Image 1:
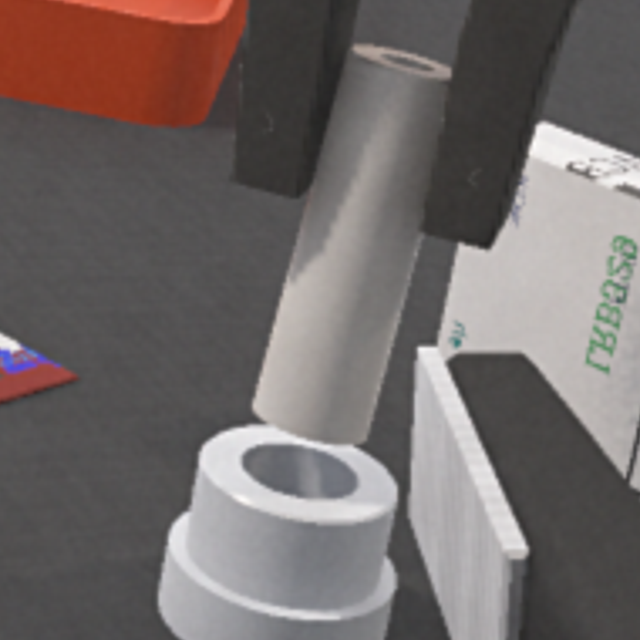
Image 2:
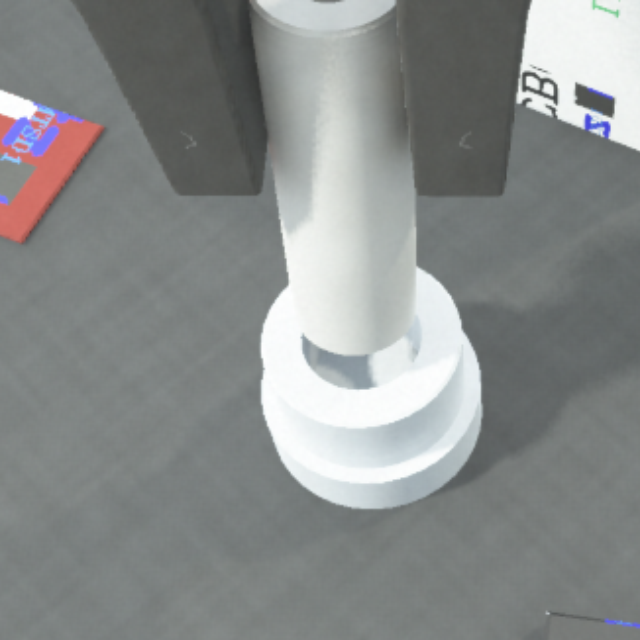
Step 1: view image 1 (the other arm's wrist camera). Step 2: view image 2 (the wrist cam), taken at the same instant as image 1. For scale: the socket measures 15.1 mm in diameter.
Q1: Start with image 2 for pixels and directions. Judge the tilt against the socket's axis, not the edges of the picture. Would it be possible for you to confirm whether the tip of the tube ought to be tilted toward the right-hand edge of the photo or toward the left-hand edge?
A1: It ought to be tilted toward the right-hand edge.

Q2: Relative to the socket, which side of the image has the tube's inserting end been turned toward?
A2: Left

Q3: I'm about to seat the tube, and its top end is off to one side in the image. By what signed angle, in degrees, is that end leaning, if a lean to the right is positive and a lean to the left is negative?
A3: 4°

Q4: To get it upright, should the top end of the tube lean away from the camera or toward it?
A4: toward

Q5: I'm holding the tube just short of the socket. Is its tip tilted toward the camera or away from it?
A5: Toward the camera.
